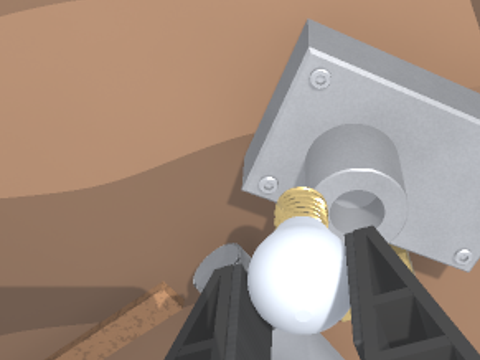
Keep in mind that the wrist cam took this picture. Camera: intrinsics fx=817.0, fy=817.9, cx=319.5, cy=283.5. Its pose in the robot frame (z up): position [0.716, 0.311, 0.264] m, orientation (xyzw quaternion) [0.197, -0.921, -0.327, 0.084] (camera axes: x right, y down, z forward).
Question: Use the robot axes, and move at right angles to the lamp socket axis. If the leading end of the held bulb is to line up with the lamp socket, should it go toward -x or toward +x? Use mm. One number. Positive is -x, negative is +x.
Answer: +15
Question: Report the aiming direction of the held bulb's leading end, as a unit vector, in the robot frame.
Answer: [0.00, 0.00, -1.00]
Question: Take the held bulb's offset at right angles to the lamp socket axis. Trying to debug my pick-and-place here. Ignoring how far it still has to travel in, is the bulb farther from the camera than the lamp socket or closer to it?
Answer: Closer
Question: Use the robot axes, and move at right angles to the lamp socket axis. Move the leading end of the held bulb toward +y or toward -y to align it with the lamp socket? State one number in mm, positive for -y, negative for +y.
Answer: -2
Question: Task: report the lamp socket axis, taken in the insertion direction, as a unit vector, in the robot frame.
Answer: [0.00, 0.00, -1.00]
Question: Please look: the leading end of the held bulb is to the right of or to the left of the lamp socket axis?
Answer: left
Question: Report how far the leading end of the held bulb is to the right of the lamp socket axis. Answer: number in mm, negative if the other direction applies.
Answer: -13
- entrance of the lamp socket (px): (357, 213)
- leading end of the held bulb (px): (301, 207)
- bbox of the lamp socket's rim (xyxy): [329, 189, 384, 236]
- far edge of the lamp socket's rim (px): (358, 235)
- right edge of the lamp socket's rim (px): (384, 211)
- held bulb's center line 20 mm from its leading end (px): (302, 262)
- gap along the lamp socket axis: 9 mm
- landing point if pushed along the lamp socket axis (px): (301, 186)
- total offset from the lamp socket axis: 15 mm
